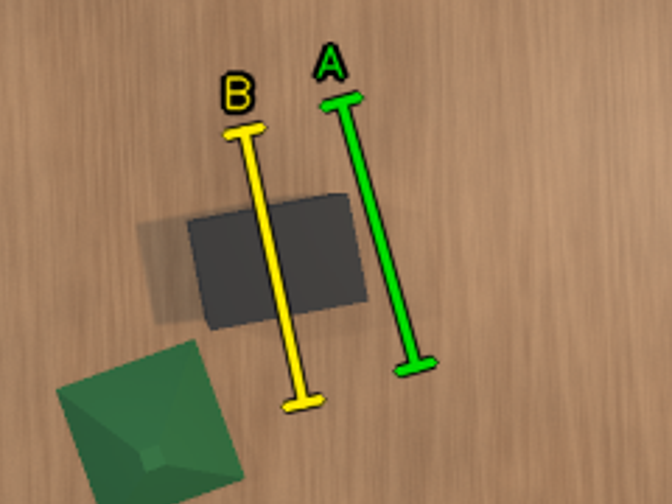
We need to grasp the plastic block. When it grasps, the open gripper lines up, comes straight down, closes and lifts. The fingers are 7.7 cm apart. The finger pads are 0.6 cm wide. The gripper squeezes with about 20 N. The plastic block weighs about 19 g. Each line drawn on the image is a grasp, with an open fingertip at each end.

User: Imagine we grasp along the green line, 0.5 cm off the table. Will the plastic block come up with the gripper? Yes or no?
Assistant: No
